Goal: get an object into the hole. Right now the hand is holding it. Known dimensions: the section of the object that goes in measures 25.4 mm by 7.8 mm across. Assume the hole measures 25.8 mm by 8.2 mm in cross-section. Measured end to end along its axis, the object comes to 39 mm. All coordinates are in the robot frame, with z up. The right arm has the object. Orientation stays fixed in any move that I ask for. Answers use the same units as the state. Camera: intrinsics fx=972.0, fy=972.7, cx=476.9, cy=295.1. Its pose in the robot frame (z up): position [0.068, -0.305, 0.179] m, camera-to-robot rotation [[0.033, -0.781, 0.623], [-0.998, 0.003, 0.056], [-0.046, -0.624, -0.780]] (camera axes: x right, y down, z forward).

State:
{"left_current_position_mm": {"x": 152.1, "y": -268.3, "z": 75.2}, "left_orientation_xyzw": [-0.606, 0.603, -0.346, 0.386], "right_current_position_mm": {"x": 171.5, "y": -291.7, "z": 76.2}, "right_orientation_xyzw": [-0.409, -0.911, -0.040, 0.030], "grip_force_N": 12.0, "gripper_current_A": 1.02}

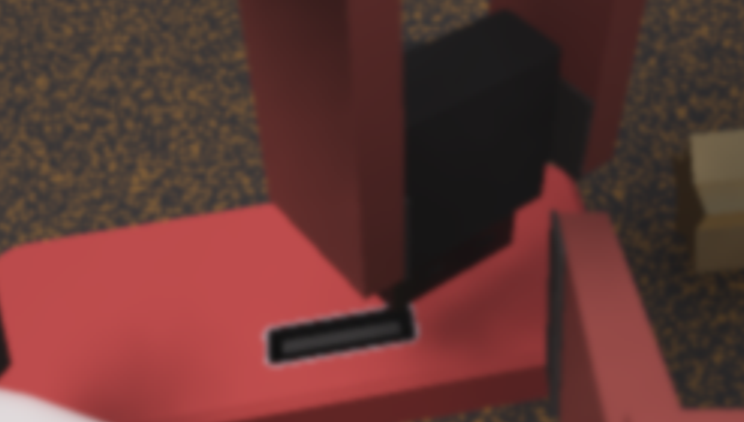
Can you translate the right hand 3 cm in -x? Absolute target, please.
{"x": 141.5, "y": -291.7, "z": 76.2}
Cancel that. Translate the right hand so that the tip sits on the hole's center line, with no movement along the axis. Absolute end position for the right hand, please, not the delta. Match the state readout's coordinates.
{"x": 167.2, "y": -273.2, "z": 76.2}
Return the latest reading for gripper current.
1.02 A
